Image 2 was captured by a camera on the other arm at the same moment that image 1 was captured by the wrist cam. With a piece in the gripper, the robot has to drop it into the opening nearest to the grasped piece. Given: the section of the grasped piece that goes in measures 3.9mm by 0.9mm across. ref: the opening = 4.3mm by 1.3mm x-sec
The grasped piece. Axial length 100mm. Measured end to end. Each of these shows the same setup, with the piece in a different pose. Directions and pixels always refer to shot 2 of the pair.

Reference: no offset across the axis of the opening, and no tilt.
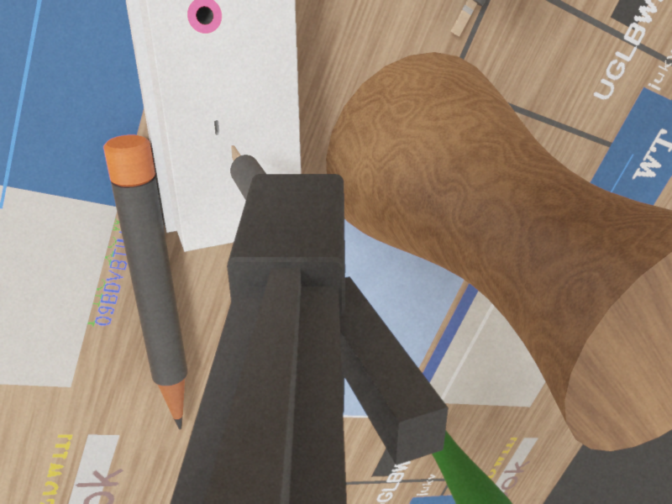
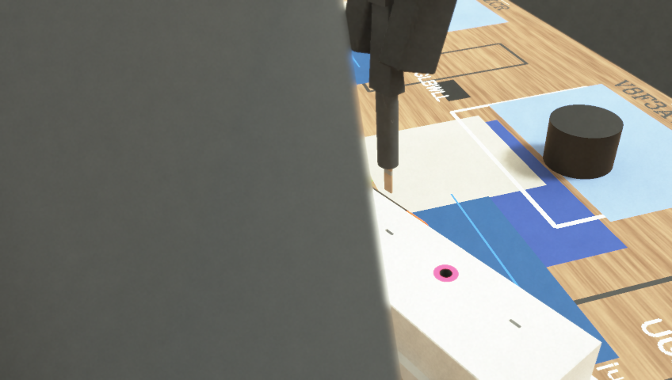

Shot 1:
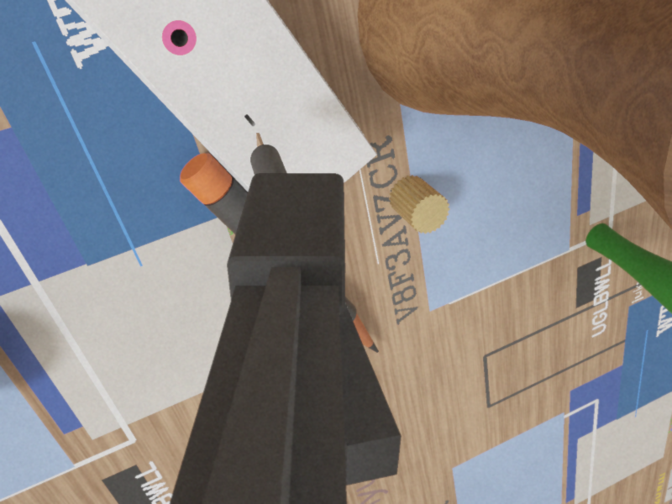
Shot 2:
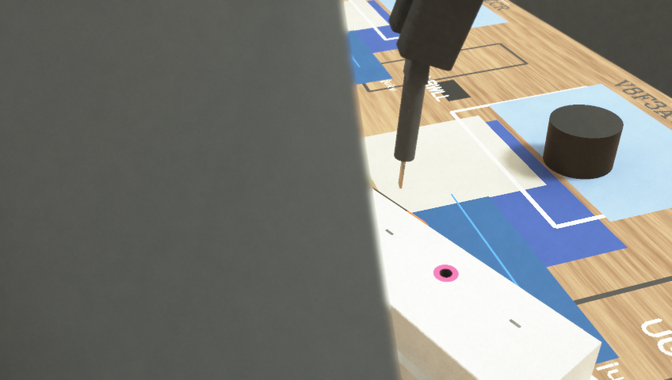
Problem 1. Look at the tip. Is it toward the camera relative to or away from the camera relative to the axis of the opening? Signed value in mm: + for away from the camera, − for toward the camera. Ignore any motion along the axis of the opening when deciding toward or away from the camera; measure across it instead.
-2.5
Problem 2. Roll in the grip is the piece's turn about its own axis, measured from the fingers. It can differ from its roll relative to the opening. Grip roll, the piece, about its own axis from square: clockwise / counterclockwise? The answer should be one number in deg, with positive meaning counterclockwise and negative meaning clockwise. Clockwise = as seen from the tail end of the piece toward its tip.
0
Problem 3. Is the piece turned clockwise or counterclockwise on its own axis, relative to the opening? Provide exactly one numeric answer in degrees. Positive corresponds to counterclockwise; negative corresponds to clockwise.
-35
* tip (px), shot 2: x=400, y=185
